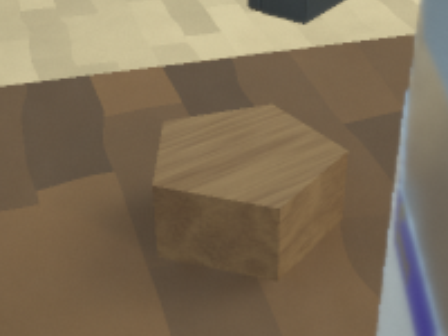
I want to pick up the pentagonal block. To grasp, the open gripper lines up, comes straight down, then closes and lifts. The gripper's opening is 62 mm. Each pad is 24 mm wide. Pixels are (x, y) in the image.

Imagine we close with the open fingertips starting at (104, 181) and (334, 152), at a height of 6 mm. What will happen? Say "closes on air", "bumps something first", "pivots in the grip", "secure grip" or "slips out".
secure grip
